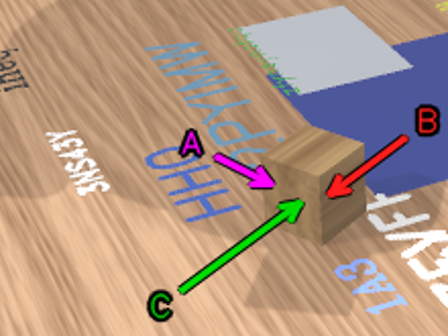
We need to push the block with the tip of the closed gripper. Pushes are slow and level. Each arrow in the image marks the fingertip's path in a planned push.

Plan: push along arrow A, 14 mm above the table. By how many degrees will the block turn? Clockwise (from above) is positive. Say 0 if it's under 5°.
-26
